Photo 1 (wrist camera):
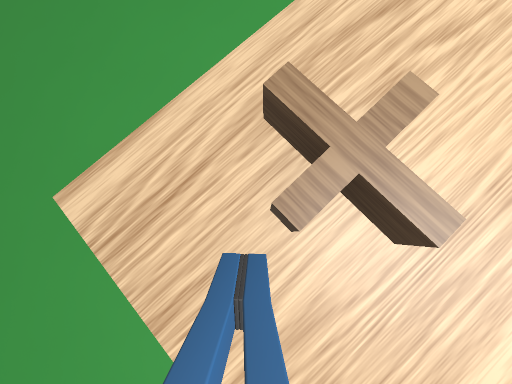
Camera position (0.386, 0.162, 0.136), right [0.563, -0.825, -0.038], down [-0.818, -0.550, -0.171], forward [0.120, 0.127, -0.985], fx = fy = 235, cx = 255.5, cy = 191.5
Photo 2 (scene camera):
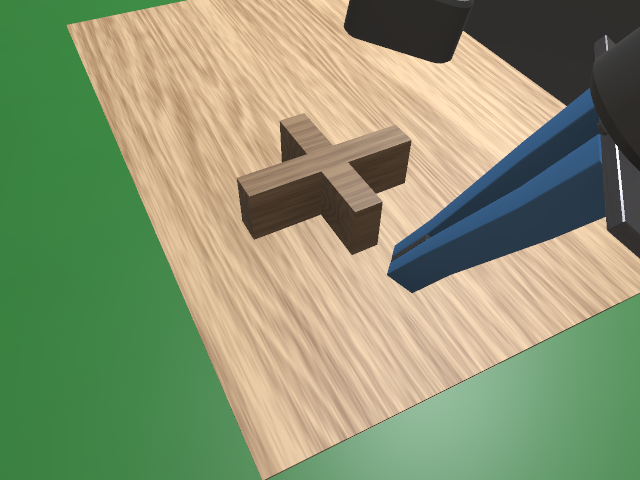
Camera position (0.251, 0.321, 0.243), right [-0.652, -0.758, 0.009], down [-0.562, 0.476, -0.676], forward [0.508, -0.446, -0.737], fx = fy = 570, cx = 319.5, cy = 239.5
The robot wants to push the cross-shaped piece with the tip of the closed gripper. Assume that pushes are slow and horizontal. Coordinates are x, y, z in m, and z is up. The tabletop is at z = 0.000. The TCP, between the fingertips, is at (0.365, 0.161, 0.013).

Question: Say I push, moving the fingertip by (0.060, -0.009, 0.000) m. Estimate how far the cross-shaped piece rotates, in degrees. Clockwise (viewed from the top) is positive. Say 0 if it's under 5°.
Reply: 0

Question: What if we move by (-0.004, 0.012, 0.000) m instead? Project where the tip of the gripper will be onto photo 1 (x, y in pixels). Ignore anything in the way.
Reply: (221, 261)

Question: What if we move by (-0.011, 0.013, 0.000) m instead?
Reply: (210, 270)
